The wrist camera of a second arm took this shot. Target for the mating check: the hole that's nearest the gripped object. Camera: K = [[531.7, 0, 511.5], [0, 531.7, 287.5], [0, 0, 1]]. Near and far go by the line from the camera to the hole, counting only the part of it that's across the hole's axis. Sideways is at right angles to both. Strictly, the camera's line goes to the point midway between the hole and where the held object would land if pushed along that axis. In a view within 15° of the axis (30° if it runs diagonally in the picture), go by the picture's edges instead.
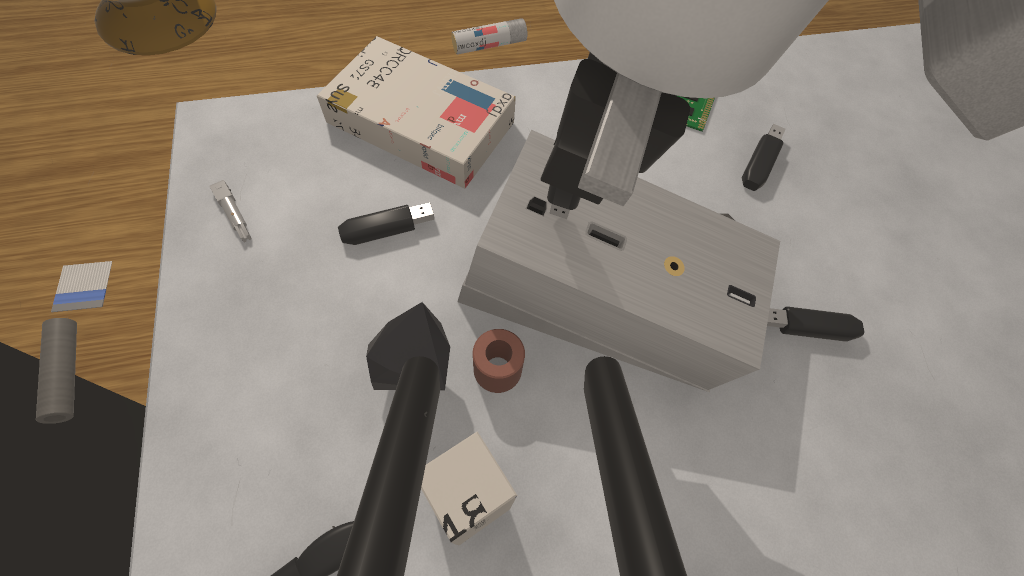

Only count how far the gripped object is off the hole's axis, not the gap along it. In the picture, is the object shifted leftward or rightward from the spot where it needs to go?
It's shifted rightward.
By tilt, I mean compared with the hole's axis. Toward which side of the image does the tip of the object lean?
Right
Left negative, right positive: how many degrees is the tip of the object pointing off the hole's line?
7°
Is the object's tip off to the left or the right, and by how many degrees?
The right, 7°
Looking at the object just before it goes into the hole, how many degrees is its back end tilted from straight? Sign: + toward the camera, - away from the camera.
+9°
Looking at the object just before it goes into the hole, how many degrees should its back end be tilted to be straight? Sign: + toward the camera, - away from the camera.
-9°
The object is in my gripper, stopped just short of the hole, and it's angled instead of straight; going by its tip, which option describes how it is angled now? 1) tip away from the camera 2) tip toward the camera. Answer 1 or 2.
1
